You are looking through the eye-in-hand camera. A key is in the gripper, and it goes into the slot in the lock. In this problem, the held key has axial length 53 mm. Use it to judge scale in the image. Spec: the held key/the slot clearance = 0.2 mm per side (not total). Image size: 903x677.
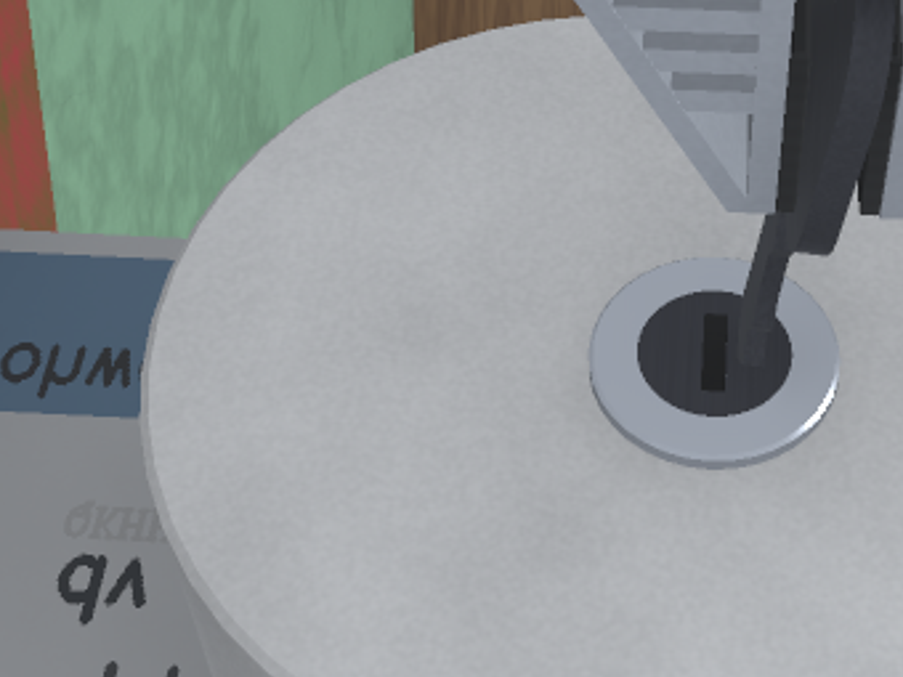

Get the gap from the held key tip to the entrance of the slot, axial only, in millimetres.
0.3 mm
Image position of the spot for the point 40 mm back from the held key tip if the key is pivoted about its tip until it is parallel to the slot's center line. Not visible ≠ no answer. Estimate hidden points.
(770, 46)
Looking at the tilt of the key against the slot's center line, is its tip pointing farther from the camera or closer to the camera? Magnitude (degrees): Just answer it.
Closer, 1°
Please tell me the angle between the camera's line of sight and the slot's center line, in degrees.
36°
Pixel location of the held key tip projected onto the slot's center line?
(714, 350)
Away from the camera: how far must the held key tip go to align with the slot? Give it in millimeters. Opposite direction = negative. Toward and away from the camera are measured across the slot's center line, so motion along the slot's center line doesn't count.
-0.5
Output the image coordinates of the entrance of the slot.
(714, 352)
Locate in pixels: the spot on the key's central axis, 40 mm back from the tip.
(836, 49)
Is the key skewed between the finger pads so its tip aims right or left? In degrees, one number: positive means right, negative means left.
-7
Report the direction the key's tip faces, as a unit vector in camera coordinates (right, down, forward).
[-0.16, 0.65, 0.75]
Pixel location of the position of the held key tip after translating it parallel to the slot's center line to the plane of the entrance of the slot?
(747, 349)
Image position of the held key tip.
(747, 348)
